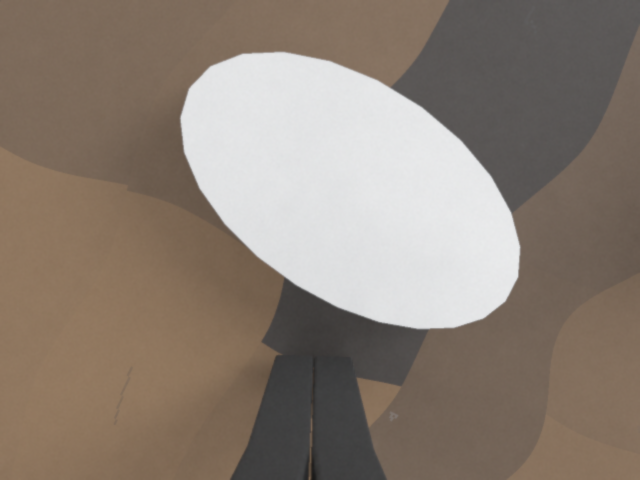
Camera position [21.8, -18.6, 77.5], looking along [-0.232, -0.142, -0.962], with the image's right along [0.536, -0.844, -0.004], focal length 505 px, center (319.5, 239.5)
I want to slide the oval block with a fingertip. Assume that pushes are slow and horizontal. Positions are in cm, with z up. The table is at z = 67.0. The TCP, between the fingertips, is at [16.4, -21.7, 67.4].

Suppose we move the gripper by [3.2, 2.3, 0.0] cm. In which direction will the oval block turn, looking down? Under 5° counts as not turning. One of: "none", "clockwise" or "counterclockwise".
clockwise
